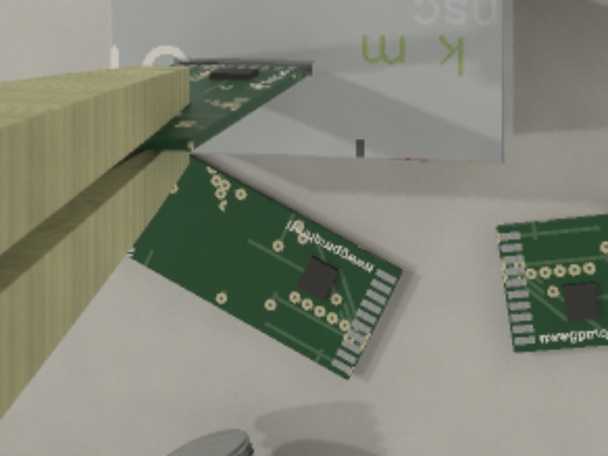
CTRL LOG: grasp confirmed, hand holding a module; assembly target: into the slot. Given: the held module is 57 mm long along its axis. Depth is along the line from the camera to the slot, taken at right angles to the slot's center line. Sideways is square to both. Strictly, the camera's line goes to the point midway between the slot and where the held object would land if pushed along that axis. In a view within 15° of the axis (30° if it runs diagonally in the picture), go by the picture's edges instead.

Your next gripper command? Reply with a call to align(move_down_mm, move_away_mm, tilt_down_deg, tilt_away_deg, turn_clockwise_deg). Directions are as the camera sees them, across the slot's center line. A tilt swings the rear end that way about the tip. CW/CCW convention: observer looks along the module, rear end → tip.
align(0.1, 0.0, 0, 0, 0)

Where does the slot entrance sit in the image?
[244, 69]

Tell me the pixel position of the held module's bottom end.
[239, 70]

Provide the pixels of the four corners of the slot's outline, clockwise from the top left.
[178, 61], [311, 64], [311, 76], [178, 73]

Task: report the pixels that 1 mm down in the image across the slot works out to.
6.2

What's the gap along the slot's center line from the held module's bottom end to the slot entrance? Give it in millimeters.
2.2 mm

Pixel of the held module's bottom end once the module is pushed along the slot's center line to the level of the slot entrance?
[243, 68]

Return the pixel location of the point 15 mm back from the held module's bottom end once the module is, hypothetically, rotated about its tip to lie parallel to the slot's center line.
[211, 84]

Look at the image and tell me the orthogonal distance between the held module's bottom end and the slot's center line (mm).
0.1
